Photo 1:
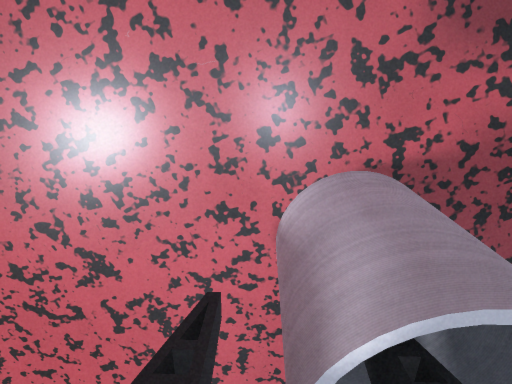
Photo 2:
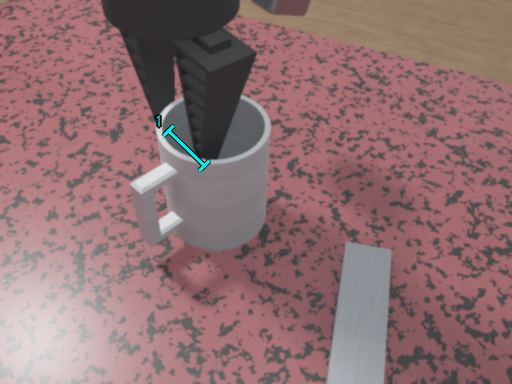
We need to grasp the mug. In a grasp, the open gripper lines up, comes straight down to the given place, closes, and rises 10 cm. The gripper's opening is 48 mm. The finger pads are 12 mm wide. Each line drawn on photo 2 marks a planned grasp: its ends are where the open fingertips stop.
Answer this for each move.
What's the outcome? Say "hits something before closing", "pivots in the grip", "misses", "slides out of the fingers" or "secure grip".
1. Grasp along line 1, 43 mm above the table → secure grip
